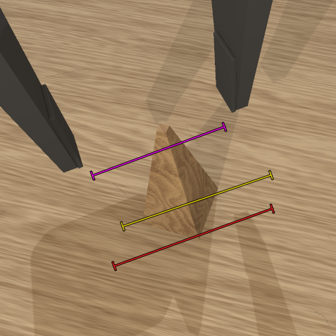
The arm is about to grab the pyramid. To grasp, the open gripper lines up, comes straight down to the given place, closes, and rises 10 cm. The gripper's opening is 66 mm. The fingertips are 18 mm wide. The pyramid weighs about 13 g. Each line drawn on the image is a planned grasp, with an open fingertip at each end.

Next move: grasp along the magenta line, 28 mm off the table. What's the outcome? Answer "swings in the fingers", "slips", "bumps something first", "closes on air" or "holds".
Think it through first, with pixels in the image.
Open fingertips: [92, 175] and [224, 126]
Way in: clear.
The fingers overlap it by 17 mm from their tips.
They meet a corner or a slope.
That's too steep for friction to hold.
Answer: slips
